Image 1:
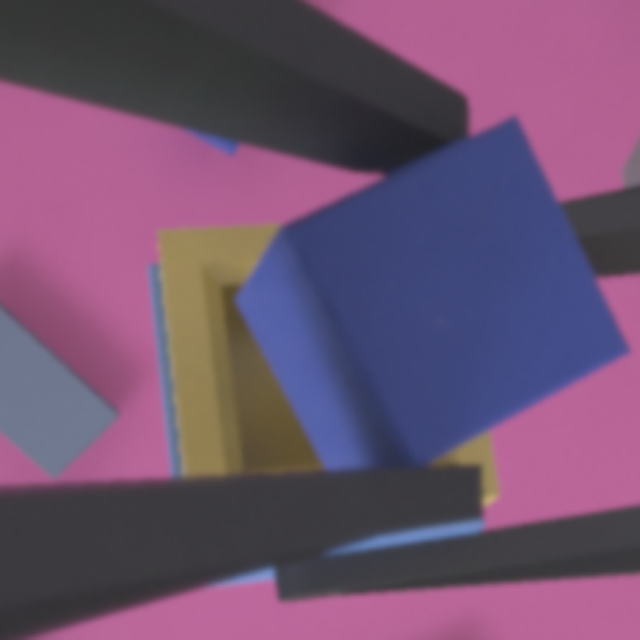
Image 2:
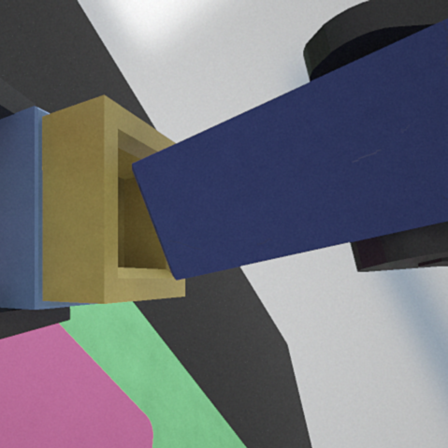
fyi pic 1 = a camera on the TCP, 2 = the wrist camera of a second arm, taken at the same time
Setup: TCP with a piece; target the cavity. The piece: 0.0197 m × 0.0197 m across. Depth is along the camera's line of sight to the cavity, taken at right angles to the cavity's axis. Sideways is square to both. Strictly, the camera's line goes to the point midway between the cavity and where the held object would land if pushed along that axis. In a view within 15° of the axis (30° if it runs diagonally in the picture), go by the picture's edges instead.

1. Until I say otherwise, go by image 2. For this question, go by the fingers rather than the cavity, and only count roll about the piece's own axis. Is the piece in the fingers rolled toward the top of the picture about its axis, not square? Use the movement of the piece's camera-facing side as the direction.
no
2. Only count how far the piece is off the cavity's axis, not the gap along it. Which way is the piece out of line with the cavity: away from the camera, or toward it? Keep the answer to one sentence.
It is out of line toward the camera.
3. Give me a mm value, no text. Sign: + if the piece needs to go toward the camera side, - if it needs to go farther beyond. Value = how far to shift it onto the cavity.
-3.0
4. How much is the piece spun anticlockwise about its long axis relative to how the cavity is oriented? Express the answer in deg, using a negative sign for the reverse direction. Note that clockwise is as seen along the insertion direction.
+22
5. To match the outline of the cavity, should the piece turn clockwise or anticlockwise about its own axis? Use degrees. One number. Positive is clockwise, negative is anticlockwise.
+22
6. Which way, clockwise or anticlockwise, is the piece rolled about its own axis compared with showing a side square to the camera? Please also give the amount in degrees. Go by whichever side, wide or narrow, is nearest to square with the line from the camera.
anticlockwise, 7°
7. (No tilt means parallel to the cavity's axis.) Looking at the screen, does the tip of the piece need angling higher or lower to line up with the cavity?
Higher
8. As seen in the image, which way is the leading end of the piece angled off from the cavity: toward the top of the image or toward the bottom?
bottom
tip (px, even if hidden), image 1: (364, 344)
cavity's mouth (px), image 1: (331, 364)
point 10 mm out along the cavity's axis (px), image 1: (341, 336)
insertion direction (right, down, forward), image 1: [-0.23, 0.19, 0.95]
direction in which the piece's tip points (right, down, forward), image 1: [-0.29, -0.01, 0.96]
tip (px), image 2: (172, 210)
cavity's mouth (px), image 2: (151, 213)
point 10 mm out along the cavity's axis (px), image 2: (203, 207)
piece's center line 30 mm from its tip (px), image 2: (384, 136)
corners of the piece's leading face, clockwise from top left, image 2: (131, 168), (171, 153), (203, 242), (172, 276)
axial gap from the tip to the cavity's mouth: 5.4 mm
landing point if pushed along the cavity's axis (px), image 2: (144, 213)
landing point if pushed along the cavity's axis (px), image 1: (357, 358)
